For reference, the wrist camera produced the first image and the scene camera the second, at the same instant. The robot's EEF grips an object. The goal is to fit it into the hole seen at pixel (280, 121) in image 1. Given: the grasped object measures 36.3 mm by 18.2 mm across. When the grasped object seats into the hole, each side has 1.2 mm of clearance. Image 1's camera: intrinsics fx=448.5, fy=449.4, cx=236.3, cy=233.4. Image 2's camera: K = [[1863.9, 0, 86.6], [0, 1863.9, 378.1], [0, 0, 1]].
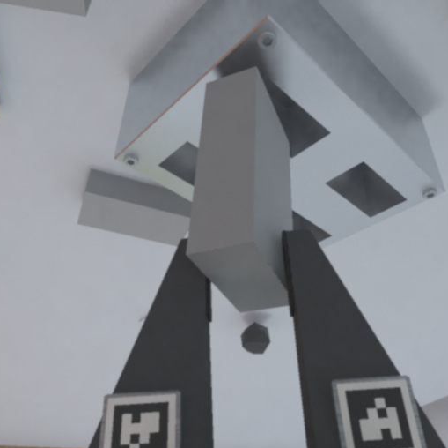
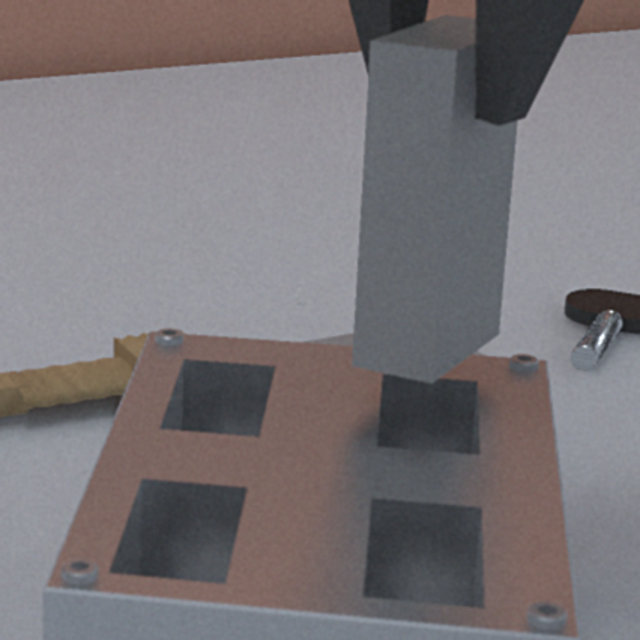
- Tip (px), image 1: [250, 114]
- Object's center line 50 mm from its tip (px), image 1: [247, 226]
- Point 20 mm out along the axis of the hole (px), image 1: [282, 159]
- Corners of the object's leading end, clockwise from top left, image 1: [206, 82], [256, 66], [289, 142], [245, 154]
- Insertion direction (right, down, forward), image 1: [0.00, -0.83, 0.55]
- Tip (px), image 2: [427, 350]
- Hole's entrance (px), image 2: [429, 412]
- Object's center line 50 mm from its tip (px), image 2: [443, 122]
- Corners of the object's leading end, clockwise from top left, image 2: [351, 366], [422, 319], [499, 335], [432, 383]
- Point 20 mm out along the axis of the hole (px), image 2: [436, 323]
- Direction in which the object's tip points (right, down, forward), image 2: [0.00, 0.93, 0.36]
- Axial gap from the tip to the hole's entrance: 8 mm
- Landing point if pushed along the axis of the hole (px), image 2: [424, 383]
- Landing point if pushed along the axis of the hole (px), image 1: [250, 100]
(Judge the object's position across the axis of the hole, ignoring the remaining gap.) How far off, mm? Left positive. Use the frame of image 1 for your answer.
11 mm
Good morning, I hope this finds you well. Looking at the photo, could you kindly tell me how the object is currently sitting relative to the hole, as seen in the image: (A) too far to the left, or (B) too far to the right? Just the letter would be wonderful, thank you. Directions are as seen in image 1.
A
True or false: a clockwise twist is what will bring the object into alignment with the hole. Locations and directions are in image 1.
False
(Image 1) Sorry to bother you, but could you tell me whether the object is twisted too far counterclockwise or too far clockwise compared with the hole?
Clockwise
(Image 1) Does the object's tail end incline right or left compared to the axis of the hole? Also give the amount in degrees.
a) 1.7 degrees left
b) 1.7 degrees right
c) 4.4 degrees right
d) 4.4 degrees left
a
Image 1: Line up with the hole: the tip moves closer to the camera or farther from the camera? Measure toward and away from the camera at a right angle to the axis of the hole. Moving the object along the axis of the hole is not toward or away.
Farther
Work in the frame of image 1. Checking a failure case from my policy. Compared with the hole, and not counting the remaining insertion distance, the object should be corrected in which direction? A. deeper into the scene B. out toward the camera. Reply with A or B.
A
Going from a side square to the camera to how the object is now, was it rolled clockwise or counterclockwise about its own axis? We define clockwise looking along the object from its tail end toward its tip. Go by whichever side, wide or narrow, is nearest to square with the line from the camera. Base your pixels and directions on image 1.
Counterclockwise
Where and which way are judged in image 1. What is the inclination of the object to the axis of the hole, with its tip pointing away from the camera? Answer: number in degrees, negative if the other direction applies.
1.1
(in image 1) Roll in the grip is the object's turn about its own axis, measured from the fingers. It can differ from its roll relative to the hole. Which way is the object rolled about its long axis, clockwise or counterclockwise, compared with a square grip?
Counterclockwise
